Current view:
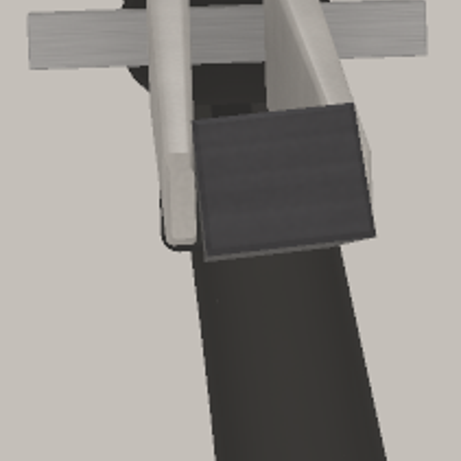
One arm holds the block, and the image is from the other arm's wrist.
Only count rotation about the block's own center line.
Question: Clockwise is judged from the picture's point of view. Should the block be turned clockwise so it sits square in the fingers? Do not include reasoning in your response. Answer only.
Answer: yes
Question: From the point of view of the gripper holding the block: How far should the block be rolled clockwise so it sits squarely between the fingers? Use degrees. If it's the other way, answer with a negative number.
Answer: -4
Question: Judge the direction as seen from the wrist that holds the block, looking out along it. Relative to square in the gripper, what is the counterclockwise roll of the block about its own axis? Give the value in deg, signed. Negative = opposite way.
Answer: -4
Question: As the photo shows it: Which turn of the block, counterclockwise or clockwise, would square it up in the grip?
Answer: clockwise
